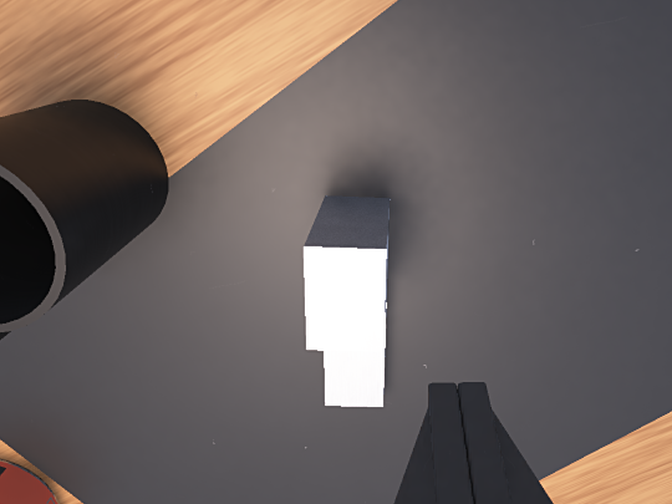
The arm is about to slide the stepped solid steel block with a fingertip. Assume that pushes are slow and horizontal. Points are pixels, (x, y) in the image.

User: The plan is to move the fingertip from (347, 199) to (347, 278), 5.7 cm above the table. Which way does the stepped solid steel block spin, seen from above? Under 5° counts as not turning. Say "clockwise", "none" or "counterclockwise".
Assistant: none
